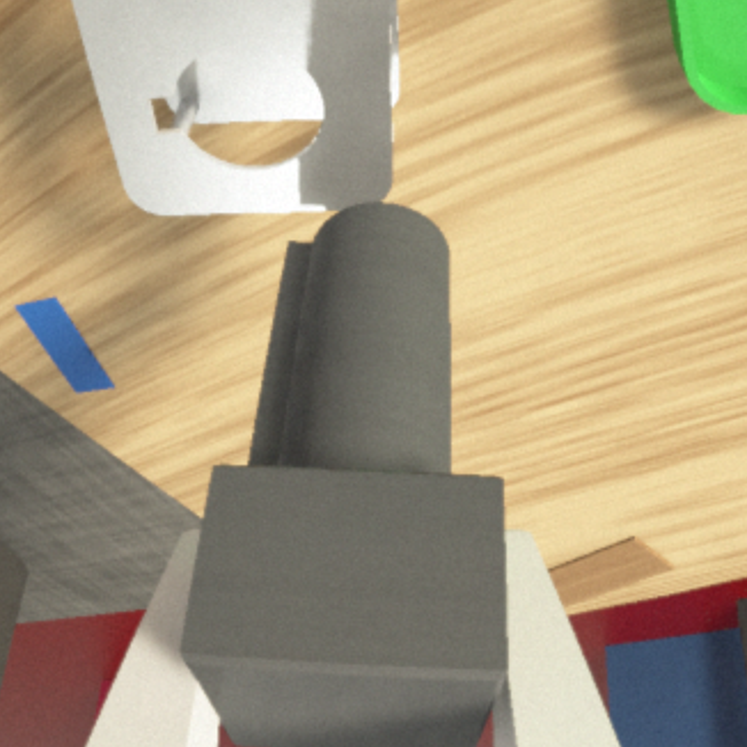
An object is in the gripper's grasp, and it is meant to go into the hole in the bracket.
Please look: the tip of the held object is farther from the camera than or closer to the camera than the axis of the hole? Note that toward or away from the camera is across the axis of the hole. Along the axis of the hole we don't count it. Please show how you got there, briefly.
Leading end at x=380, y=253, hole at x=246, y=110
Gap along the axis ≈ 9.7 mm
Pushed straight in, it lands at x=382, y=223
Its miss has a component of 90.0 px farther from the camera
Scale that way ≈ 4.01 px/mm
Offset = 90.0 / 4.01 = 22.4 mm
=> farther
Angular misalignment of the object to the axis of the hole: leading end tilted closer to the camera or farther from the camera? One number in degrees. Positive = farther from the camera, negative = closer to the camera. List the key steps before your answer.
If it were straight, the object would be seen about 41° from end-on
It's seen about 41° from end-on
Its back end leans 41 - 41 = 0°
=> 0
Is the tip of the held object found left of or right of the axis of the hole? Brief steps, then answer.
Leading end at x=380, y=253, hole at x=246, y=110
Gap along the axis ≈ 9.7 mm
Pushed straight in, it lands at x=382, y=223
Its miss has a component of 154.9 px right
Scale that way ≈ 5.04 px/mm
Offset = 154.9 / 5.04 = 30.7 mm
=> right
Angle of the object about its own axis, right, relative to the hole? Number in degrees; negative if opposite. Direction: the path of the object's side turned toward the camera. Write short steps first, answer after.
Across its leading end, its midline runs from x=305, y=251 to x=456, y=257
Matched to the hole, that would run from x=305, y=253 to x=456, y=255
So it's rolled about 2° right
=> 2
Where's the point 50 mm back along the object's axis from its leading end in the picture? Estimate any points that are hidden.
x=365, y=456
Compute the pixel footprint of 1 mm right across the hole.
5.2
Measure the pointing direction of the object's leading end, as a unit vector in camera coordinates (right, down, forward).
[0.05, -0.85, 0.52]
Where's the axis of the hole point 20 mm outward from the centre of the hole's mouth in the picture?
x=227, y=169
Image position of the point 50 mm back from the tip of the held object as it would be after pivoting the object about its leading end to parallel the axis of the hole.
x=365, y=456
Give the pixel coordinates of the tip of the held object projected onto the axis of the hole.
x=237, y=137
